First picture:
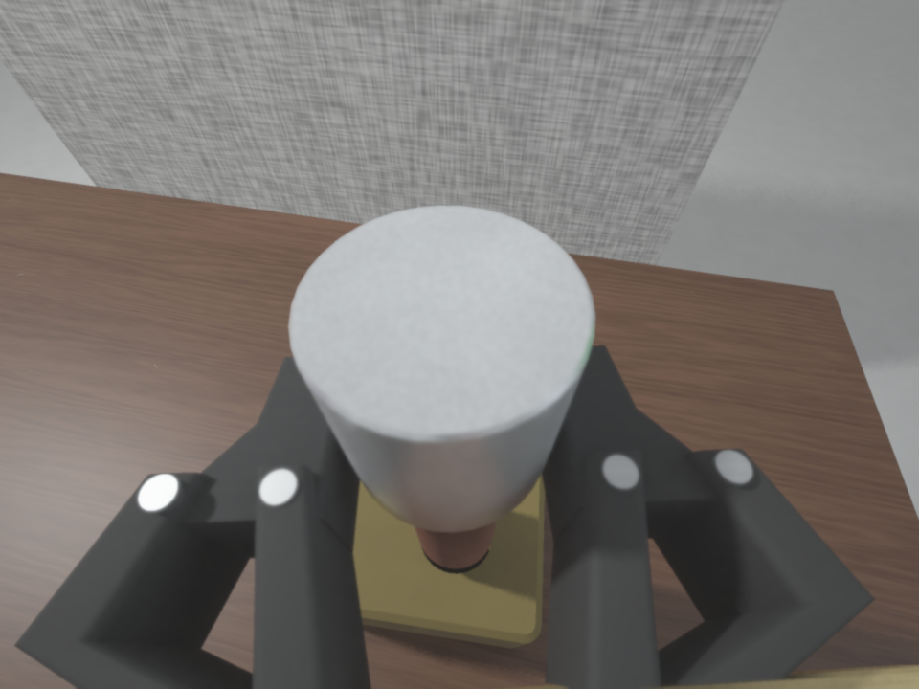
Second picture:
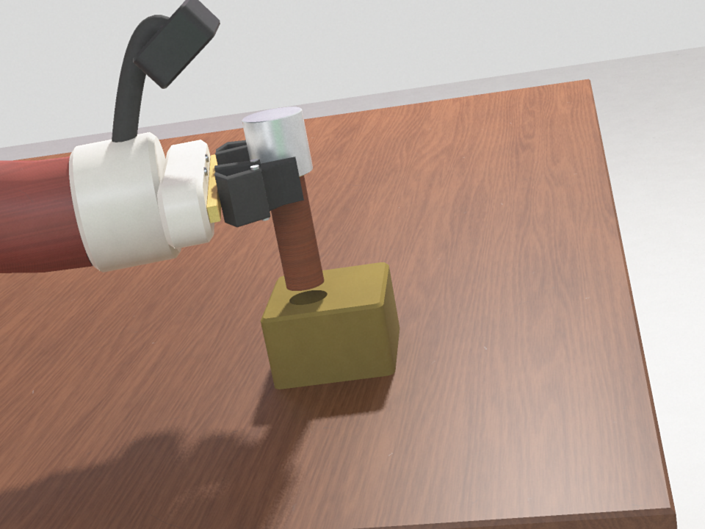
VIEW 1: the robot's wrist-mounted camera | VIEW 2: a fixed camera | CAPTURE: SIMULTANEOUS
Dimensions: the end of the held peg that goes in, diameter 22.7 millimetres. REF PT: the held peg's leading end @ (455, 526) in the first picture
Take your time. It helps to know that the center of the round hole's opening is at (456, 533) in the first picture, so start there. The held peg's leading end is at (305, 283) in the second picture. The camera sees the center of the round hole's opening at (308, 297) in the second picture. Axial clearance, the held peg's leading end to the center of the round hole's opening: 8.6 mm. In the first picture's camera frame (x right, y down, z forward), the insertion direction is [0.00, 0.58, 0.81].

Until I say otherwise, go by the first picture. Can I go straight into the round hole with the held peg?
Yes. It's lined up and straight, so guide it straight in.
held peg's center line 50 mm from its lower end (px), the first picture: (452, 466)
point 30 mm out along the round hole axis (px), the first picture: (455, 505)
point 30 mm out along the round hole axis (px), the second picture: (298, 249)
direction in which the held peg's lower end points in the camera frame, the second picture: [0.17, 0.94, 0.31]
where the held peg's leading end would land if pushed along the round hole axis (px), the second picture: (308, 297)
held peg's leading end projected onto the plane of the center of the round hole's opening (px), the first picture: (456, 533)
